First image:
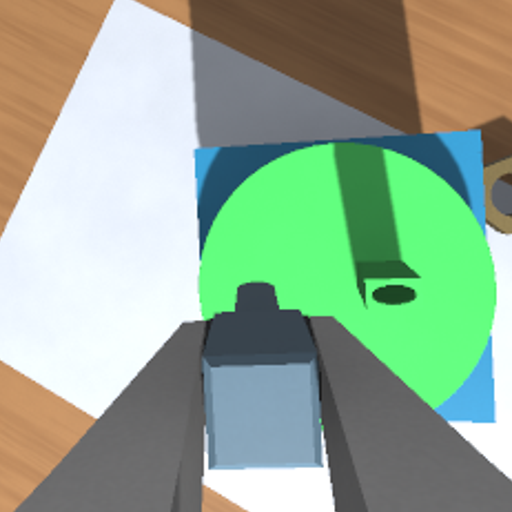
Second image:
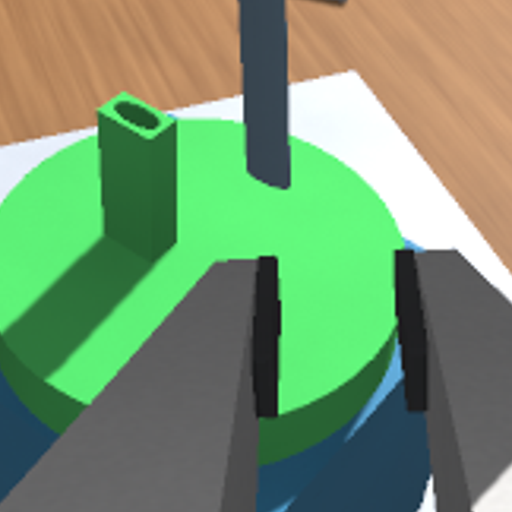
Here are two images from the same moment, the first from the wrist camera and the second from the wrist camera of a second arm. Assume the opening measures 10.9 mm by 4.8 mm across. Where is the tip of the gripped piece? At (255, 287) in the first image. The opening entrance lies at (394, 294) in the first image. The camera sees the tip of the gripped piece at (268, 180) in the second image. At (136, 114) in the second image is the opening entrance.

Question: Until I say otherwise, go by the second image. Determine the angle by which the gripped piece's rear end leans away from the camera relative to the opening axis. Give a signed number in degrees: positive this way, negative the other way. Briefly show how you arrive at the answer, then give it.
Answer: Tip at (268, 180)
30 mm back along its center line: (263, 38)
If it were straight, that would be at (277, 44)
The difference has a component of 6.7 px further from the camera
At about 3.58 px/mm, that's 6.7 / 3.58 = 1.9 mm
Its rear end leans asin(1.9 / 30) = 4° that way, so its tip points nearer to the camera
=> +4
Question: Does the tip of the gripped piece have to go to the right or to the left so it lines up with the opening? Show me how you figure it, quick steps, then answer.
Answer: Tip at (268, 180), opening at (136, 114)
Gap along the axis ≈ 5.4 mm
Pushed straight in, it lands at (267, 202)
Its miss has a component of 132.2 px to the right
Scale that way ≈ 5.29 px/mm
Offset = 132.2 / 5.29 = 25.0 mm
=> Left
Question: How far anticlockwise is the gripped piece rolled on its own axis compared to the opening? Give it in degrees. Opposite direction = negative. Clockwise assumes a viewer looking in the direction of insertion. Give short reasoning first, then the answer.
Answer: Across its tip, its midline runs from (250, 172) to (286, 188)
Matched to the opening, that would run from (250, 172) to (286, 188)
So it's rolled about 0°
=> 0
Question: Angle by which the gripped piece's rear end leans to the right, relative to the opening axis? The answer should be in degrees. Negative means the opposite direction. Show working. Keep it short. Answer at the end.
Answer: Tip at (268, 180)
30 mm back along its center line: (263, 38)
If it were straight, that would be at (277, 44)
The difference has a component of 14.2 px to the left
At about 6.11 px/mm, that's 14.2 / 6.11 = 2.3 mm
Its rear end leans asin(2.3 / 30) = 4° that way, so its tip points to the right
=> -4
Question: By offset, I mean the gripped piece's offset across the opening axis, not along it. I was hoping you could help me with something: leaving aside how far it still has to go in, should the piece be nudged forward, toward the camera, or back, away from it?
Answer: back
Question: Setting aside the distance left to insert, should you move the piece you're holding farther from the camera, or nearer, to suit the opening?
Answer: Farther
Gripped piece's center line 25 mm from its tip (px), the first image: (256, 307)
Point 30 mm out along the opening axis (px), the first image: (413, 320)
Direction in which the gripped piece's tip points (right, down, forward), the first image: [0.07, -0.01, 1.00]
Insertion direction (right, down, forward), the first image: [0.17, -0.02, 0.99]
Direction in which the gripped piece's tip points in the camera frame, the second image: [0.04, 0.86, 0.51]
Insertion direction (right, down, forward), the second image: [-0.04, 0.82, 0.57]
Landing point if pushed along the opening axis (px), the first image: (257, 284)
